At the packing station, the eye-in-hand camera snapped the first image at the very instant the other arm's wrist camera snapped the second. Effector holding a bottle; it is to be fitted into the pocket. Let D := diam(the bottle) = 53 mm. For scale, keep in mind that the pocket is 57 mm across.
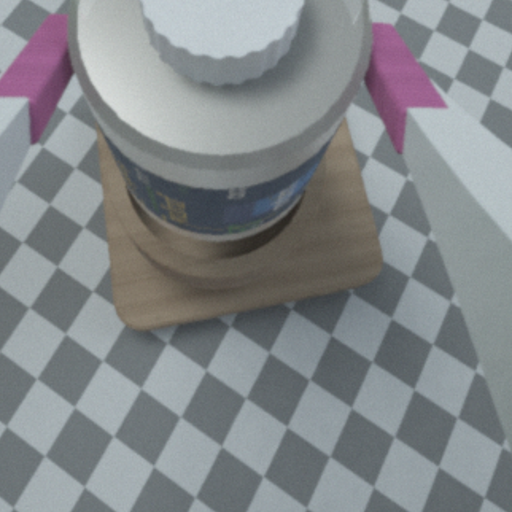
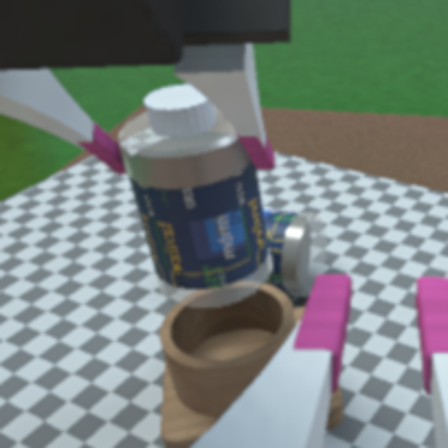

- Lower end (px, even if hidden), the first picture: (217, 137)
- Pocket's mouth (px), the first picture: (216, 160)
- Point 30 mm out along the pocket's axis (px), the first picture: (217, 132)
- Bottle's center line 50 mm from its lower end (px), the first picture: (219, 71)
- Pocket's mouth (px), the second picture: (227, 320)
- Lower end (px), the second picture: (216, 274)
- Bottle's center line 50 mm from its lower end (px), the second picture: (197, 184)
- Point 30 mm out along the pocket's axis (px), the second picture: (217, 273)
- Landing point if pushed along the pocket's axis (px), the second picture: (227, 322)
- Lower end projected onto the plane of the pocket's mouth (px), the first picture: (216, 165)

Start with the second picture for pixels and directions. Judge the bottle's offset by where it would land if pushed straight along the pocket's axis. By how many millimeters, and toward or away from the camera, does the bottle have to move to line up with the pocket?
1.5 mm away from the camera.

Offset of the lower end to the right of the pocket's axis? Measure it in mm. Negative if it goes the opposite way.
-0.4

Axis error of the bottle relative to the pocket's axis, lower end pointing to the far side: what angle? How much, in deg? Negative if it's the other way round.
0

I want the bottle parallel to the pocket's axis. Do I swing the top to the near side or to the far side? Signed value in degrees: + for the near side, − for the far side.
0

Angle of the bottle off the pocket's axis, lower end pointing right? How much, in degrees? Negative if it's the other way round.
0

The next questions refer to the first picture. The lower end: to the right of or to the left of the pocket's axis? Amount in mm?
0.0 mm
